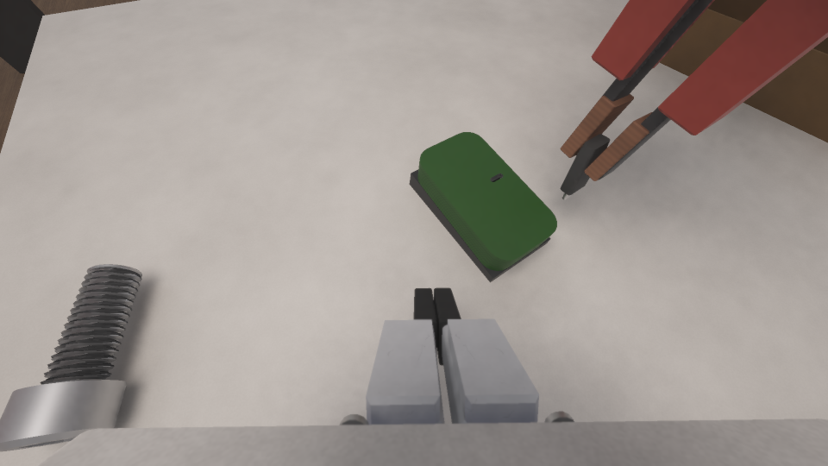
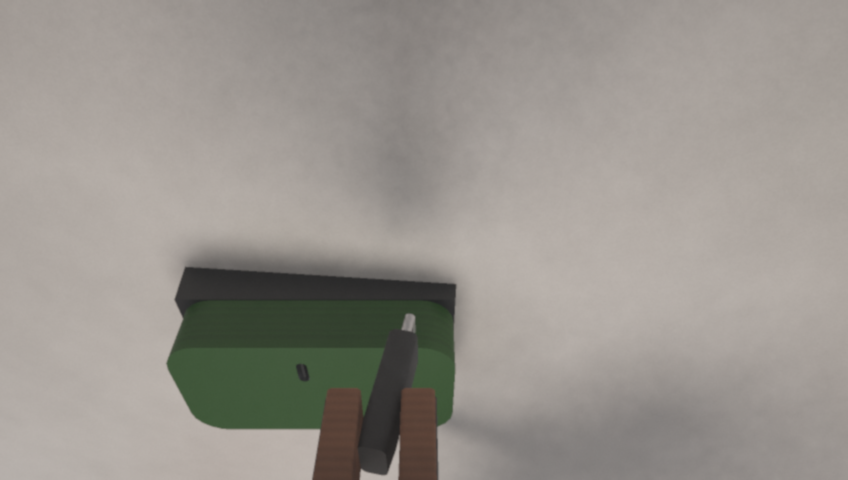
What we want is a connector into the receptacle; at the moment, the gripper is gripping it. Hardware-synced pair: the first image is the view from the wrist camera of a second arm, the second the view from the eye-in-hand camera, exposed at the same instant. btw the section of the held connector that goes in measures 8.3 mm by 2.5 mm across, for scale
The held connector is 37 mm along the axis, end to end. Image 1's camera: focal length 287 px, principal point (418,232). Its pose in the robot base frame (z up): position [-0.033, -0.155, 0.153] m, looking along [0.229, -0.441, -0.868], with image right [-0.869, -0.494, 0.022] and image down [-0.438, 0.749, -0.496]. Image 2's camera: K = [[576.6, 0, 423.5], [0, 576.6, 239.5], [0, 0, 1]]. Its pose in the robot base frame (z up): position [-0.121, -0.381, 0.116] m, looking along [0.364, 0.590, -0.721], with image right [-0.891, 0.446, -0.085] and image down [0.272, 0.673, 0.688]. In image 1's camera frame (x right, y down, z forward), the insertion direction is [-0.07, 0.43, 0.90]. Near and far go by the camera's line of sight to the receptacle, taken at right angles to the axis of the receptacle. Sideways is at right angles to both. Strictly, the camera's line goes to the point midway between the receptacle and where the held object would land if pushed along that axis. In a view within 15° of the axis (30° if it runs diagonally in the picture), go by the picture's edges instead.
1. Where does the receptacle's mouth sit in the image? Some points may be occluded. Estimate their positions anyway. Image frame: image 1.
(496,177)

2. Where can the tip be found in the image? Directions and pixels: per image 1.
(567,196)

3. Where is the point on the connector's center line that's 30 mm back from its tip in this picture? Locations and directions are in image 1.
(591,153)

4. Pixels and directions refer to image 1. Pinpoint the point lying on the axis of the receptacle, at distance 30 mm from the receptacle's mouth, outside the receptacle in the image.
(516,139)

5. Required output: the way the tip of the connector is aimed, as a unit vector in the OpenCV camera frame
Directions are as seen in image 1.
[0.06, 0.57, 0.82]

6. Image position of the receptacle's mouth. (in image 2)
(302,372)

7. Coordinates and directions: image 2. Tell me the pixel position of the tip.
(410,323)

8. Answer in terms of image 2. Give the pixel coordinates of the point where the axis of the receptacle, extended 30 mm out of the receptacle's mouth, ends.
(284,476)

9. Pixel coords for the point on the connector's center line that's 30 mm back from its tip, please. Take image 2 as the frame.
(380,432)

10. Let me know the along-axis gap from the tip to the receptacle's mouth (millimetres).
2 mm

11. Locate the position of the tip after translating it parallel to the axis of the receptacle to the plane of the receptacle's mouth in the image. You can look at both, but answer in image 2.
(410,316)

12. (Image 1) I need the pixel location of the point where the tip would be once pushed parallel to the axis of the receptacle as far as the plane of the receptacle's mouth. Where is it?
(565,198)

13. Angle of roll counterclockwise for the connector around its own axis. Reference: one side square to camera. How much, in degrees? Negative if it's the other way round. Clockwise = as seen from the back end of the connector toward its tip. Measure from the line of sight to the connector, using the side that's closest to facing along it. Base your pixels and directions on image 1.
-21

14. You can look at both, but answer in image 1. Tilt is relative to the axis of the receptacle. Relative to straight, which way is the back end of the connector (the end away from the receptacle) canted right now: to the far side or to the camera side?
Far side

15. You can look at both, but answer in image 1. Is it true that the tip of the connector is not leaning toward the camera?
No

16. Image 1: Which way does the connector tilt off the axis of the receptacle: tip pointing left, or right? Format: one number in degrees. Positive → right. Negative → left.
11

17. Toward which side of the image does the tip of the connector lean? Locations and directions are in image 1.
Right

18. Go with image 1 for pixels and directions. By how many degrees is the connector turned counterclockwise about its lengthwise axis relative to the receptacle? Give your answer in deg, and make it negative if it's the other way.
0
